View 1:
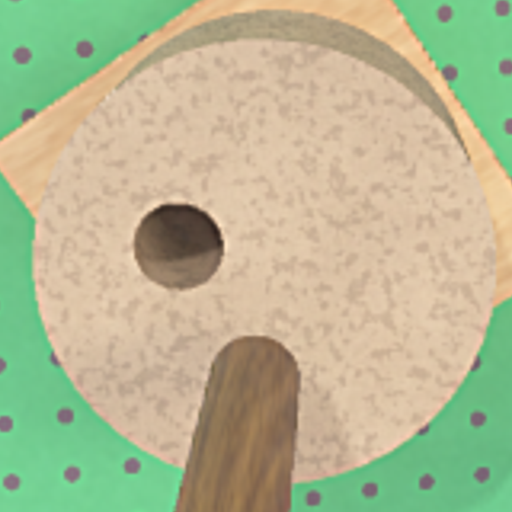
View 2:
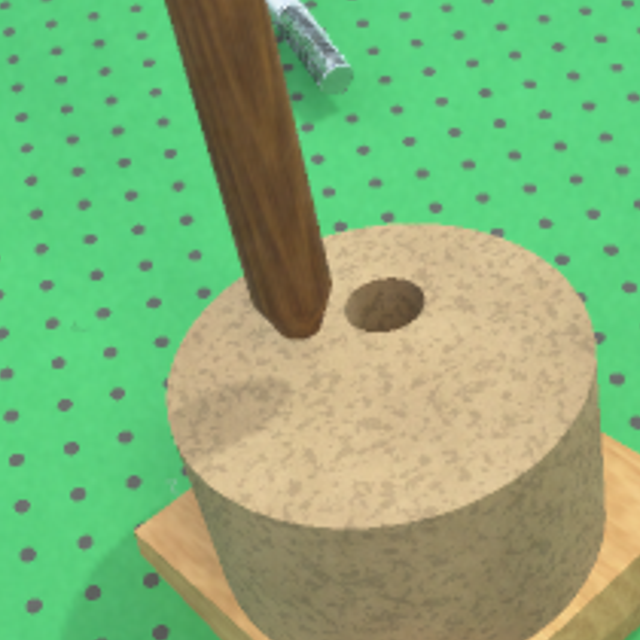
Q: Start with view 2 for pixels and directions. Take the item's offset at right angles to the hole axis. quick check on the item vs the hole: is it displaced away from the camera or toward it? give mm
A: toward the camera, 13.4 mm

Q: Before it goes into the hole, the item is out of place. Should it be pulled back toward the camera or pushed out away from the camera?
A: Pushed out

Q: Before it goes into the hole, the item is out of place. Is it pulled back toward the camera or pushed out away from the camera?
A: Pulled back

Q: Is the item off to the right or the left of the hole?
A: It's off to the left.

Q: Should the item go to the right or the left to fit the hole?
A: It should go to the right.
